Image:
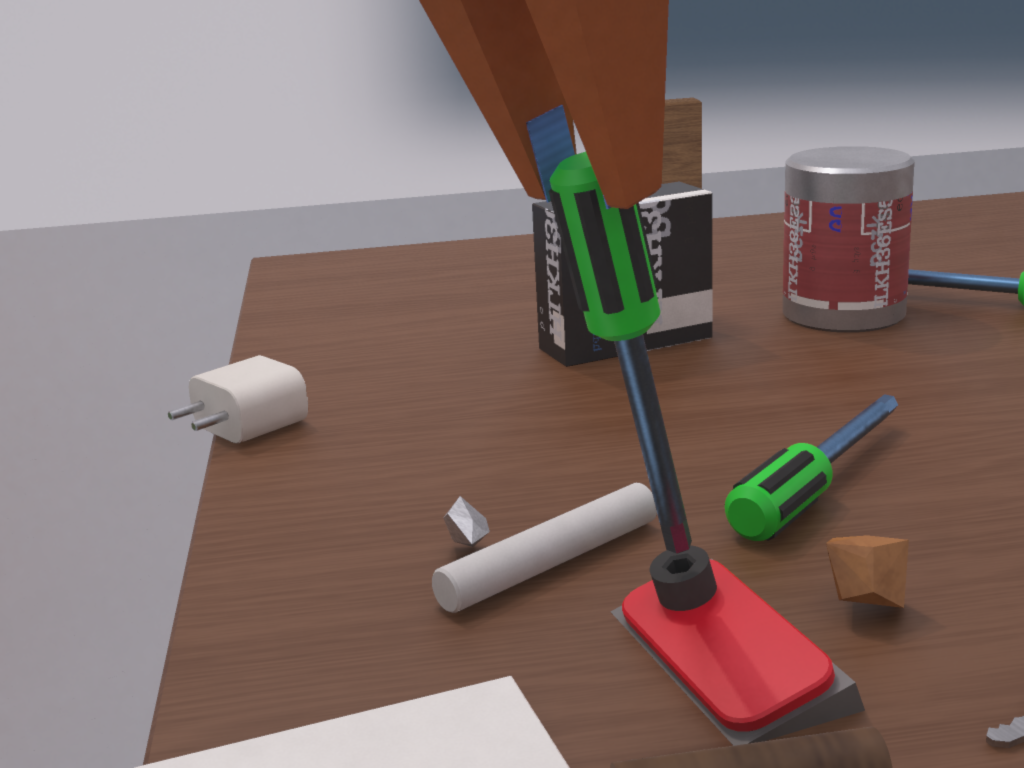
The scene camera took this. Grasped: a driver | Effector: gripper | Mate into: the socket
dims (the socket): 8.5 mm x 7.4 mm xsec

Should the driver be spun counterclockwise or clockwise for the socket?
Clockwise
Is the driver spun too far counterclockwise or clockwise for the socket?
Counterclockwise
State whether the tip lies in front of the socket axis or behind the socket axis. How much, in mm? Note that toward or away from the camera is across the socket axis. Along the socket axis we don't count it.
In front, 4 mm
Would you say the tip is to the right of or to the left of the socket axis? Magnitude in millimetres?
Right, 2 mm
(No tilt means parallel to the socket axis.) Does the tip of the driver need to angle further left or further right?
Further right
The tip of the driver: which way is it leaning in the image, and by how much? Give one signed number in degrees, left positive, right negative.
2.7°
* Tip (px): (679,546)
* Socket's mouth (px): (678,563)
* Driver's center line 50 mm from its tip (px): (643,400)
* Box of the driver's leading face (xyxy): [668, 540, 690, 553]
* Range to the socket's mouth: 39.2 cm
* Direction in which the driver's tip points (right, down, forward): [0.25, 0.87, 0.42]
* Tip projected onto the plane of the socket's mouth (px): (686,568)
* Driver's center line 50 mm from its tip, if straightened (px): (635,402)
